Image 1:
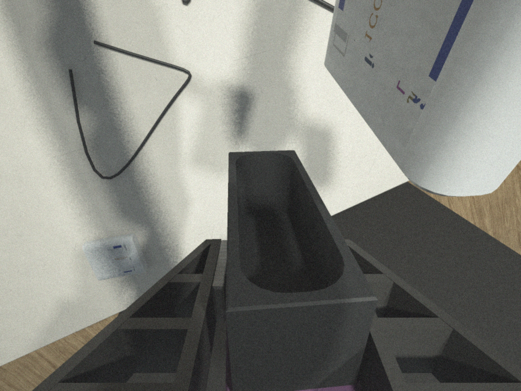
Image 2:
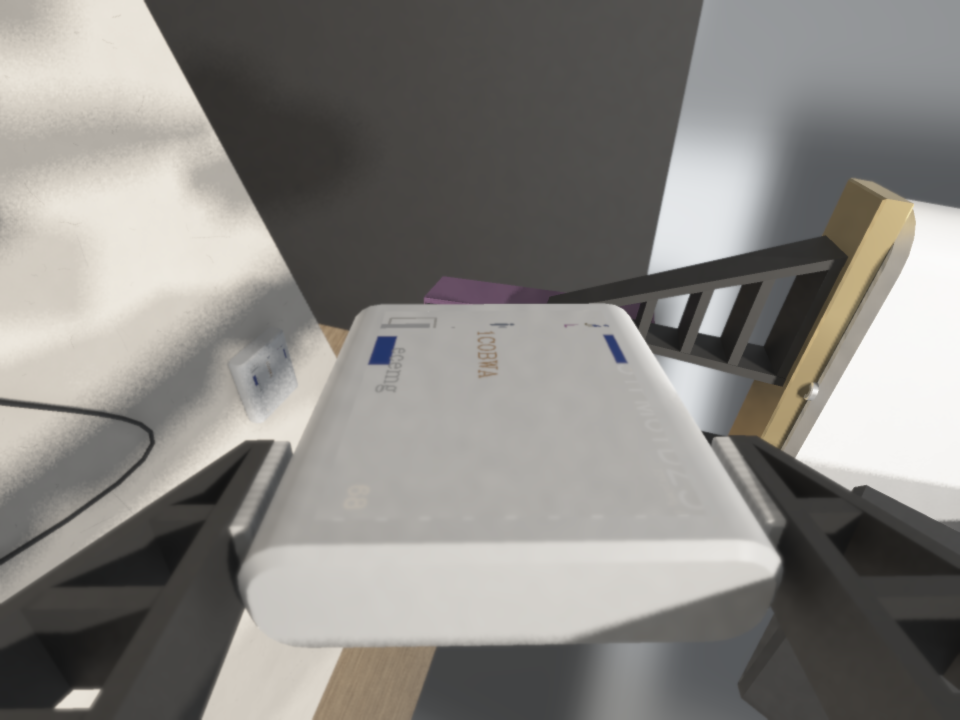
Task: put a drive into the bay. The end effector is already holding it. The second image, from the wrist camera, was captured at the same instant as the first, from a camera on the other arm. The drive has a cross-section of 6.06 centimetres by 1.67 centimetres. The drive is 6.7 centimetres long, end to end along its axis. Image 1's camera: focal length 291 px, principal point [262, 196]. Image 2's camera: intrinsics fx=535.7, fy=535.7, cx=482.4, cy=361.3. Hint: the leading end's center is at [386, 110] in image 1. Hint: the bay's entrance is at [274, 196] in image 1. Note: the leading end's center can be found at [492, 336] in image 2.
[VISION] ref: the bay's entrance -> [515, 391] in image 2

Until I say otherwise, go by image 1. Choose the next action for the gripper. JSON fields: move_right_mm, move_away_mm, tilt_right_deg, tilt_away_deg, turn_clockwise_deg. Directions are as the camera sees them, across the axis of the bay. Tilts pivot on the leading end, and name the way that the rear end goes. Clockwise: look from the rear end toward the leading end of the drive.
{"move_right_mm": -24.0, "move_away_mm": -11.4, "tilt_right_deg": -6, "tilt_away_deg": 14, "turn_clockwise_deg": 2}
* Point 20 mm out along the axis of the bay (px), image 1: [276, 116]
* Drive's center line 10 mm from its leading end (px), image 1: [402, 67]
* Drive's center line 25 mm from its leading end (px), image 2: [497, 399]
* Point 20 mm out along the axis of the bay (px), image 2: [499, 434]
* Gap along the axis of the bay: 20.0 mm
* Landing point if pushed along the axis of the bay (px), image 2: [511, 301]
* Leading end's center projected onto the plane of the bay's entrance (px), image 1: [370, 186]
